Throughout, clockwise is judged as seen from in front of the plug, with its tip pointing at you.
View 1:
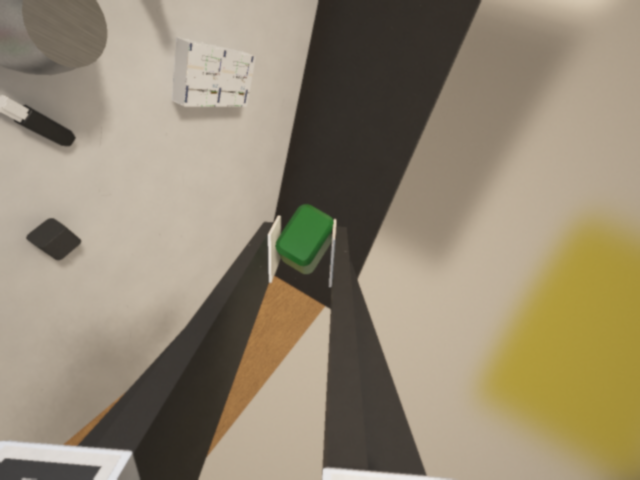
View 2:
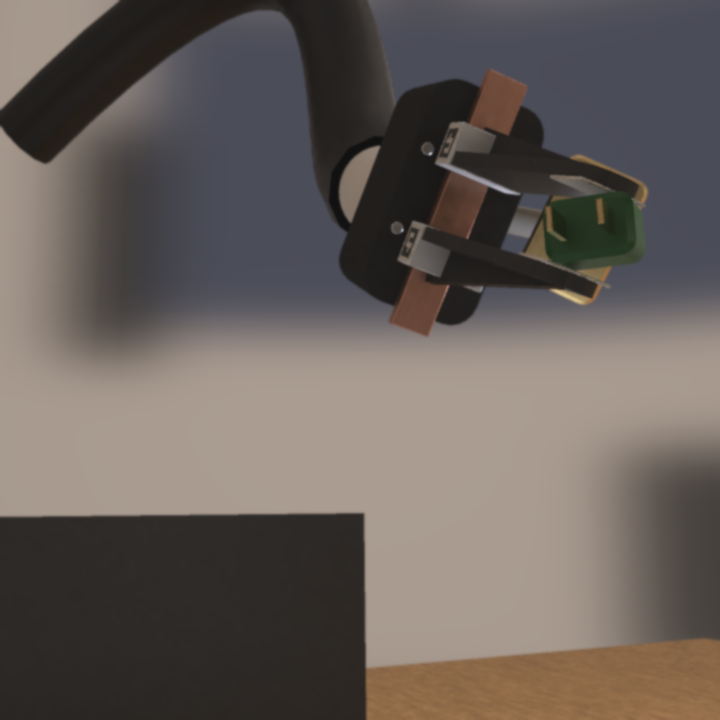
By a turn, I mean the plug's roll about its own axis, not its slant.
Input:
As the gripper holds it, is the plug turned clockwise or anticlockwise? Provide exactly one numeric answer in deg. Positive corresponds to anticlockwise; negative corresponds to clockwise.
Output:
27.4
